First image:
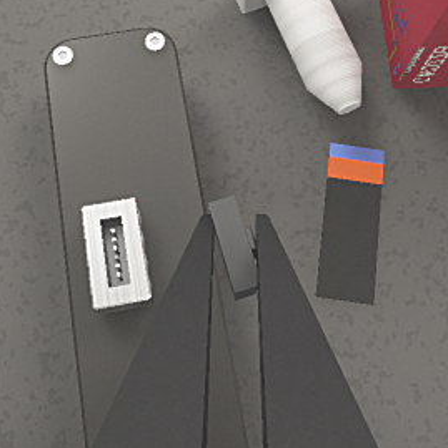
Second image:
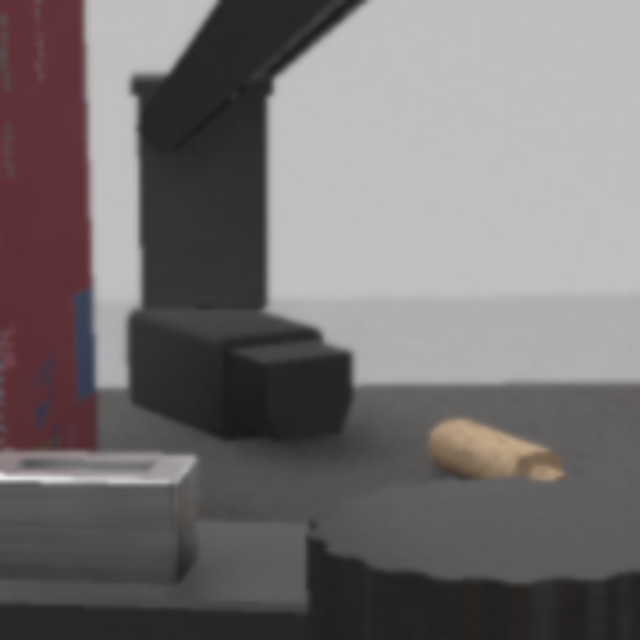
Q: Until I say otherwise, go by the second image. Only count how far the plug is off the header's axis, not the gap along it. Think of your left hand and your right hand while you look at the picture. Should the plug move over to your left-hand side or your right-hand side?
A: It should move over to the left-hand side.
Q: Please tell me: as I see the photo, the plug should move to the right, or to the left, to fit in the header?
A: To the left
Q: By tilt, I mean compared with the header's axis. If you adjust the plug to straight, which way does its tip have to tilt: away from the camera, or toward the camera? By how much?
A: Toward the camera, 3 degrees
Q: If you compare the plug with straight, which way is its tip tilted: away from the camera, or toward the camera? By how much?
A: Away from the camera, 3 degrees
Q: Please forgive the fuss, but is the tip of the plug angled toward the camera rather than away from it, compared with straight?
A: No
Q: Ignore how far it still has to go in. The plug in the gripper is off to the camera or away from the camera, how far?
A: Away from the camera, 22.5 mm.
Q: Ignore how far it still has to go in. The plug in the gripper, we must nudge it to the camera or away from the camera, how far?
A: To the camera, 22.5 mm.
